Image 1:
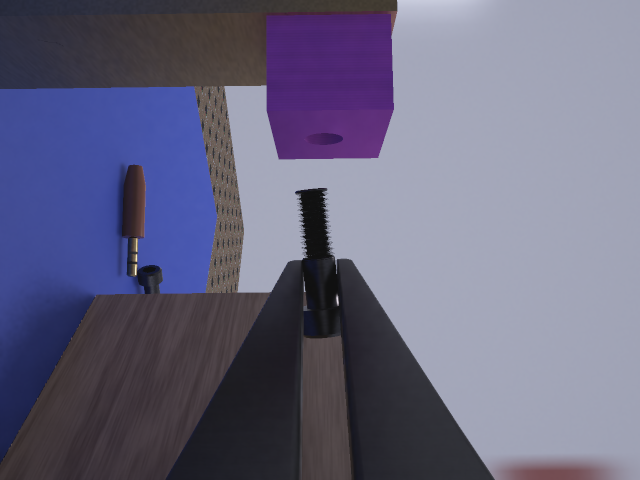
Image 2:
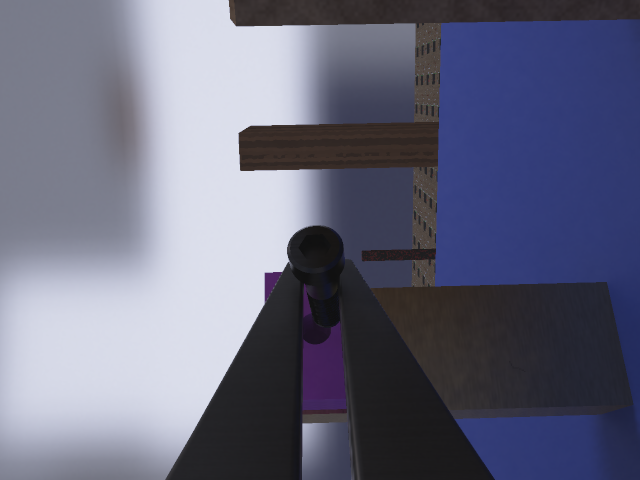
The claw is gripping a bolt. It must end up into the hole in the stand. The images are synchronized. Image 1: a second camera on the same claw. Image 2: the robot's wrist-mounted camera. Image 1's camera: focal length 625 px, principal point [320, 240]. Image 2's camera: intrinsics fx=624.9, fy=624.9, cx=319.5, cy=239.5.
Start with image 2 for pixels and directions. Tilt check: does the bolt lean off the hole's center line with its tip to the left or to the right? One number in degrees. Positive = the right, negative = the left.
6

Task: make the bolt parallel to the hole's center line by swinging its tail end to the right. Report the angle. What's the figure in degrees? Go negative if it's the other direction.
6

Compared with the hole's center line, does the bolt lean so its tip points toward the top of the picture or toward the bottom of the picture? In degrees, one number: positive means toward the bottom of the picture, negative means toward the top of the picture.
10
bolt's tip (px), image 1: [311, 189]
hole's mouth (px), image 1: [323, 139]
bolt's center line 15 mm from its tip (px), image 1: [320, 274]
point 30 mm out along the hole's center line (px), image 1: [326, 309]
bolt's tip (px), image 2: [327, 314]
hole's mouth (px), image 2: [315, 328]
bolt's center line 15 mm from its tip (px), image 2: [320, 277]
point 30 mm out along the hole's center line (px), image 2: [315, 282]
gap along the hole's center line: 9.0 mm
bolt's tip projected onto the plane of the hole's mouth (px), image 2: [326, 326]
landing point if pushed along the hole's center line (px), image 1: [310, 139]
